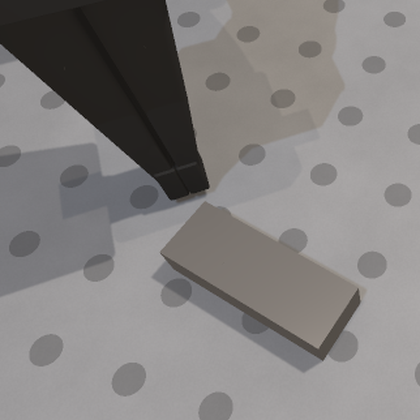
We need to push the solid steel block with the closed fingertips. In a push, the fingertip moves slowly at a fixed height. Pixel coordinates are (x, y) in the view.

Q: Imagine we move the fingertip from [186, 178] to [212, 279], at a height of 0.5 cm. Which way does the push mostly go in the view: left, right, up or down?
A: down

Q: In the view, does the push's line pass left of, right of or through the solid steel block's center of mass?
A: Left of it

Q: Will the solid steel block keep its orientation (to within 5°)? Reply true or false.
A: false
